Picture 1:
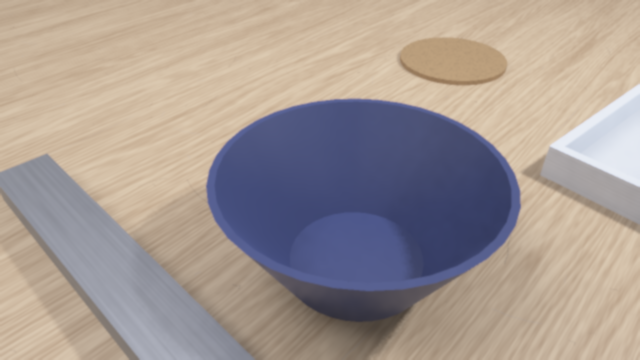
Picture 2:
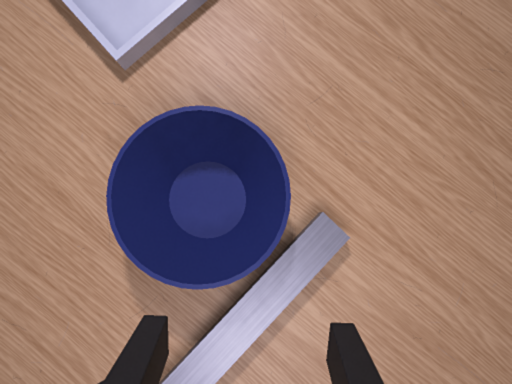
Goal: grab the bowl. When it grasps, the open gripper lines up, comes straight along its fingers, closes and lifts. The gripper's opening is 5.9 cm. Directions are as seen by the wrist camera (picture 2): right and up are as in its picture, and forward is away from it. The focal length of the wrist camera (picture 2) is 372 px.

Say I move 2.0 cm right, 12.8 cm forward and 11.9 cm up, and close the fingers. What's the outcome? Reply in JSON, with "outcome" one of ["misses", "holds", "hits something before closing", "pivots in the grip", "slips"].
{"outcome": "misses"}

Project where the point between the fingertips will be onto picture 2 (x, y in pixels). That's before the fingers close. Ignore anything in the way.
[280, 100]

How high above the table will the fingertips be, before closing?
6.4 cm
